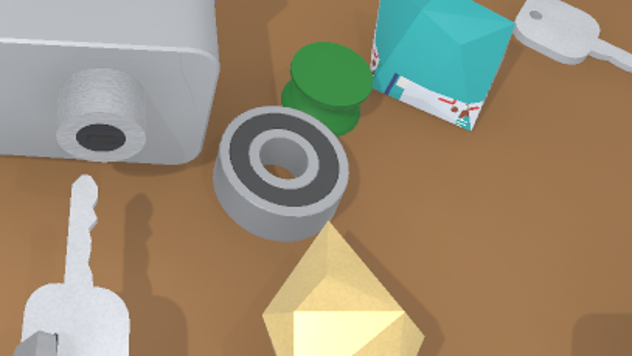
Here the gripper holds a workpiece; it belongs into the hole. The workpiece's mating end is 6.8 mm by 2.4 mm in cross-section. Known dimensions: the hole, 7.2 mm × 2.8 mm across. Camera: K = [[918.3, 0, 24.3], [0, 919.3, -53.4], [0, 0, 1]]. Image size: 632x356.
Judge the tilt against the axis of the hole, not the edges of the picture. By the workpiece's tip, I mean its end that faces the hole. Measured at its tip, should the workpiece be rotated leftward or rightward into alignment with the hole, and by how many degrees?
Leftward, 2°

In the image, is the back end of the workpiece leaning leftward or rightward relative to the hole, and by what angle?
Leftward, 2°

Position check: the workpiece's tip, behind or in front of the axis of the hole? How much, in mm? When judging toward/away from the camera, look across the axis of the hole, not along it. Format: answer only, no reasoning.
behind, 3.3 mm

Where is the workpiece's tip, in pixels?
[86, 177]

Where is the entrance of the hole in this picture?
[100, 137]

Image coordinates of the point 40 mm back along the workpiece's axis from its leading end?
[75, 336]

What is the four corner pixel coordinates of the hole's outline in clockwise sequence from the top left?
[87, 134], [115, 135], [114, 141], [86, 140]

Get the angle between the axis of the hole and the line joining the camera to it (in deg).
57 deg

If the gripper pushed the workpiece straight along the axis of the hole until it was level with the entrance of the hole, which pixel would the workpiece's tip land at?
[87, 144]

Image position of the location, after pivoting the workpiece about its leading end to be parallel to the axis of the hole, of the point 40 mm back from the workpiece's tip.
[80, 337]

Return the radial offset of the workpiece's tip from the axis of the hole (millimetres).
4.7 mm
